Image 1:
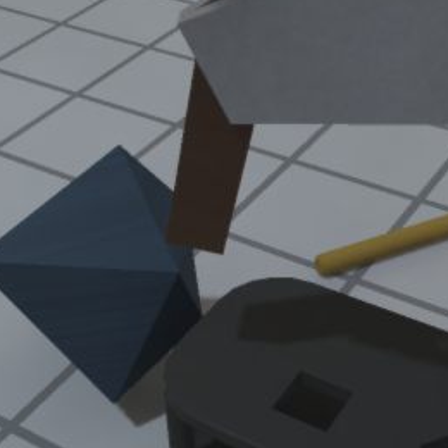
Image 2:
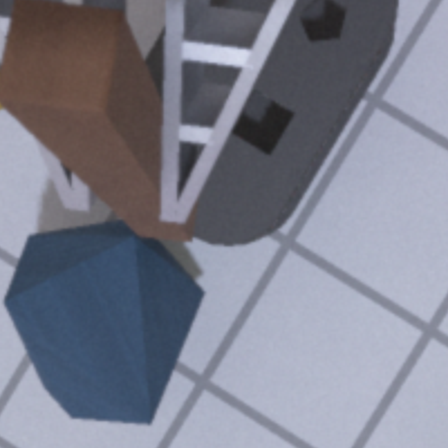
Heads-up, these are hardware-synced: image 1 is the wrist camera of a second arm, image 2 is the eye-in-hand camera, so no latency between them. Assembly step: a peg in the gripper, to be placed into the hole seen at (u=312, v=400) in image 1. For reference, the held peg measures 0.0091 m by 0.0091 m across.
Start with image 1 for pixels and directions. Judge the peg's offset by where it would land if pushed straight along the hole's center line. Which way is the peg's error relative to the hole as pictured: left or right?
Left
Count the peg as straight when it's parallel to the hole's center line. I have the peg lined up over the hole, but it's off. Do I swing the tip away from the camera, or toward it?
Toward the camera.
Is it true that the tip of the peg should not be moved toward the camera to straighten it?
No
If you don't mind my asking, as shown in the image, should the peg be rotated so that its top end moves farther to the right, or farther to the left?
Its top end should move 11° farther to the left.
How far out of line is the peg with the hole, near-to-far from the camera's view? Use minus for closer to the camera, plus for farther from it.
+12.1 mm
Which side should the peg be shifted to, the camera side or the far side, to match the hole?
The camera side, 12.1 mm.
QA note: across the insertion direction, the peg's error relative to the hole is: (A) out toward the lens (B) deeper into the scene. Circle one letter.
B
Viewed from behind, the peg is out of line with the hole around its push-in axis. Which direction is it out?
Counterclockwise
